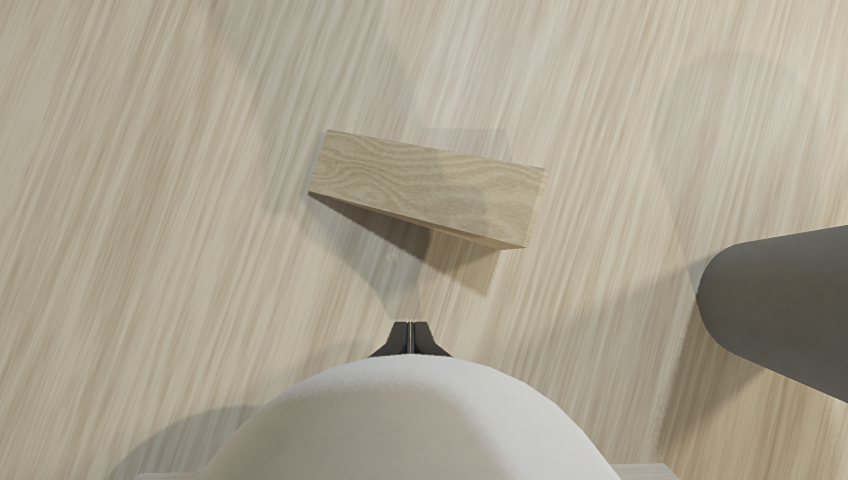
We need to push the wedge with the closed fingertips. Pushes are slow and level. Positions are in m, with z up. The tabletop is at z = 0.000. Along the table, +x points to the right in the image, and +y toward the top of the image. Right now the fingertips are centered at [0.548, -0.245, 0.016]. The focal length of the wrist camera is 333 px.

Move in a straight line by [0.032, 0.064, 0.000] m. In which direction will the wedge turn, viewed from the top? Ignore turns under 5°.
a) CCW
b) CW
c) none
a

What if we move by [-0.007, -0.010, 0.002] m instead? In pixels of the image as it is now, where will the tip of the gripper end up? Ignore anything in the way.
[395, 361]

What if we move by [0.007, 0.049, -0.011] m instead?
[424, 227]

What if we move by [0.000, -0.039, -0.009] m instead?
[410, 415]
